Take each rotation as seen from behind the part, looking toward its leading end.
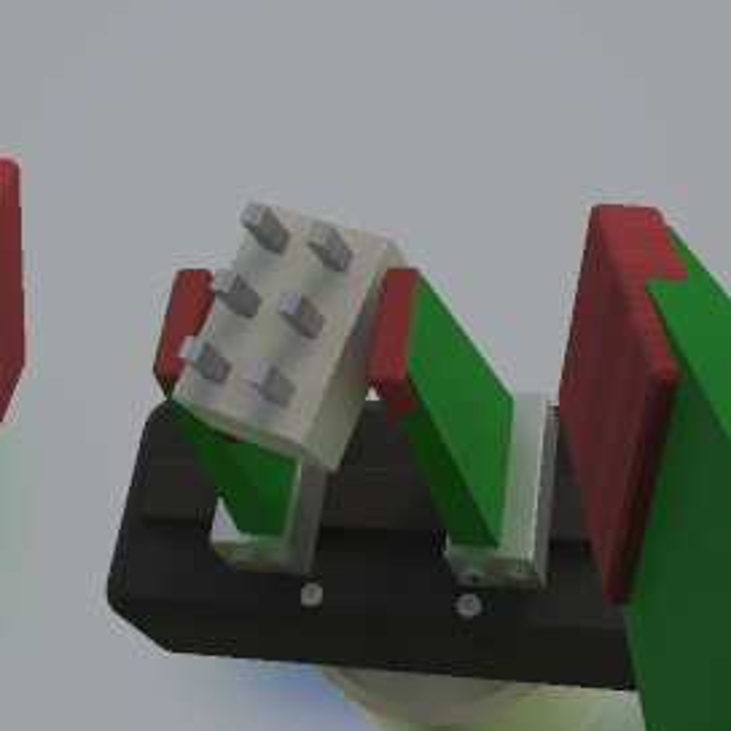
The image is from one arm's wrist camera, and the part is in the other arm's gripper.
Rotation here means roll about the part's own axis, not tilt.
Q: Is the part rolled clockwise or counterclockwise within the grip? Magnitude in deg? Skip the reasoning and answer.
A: Counterclockwise, 17°
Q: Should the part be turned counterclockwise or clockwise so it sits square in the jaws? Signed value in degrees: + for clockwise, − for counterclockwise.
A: 17
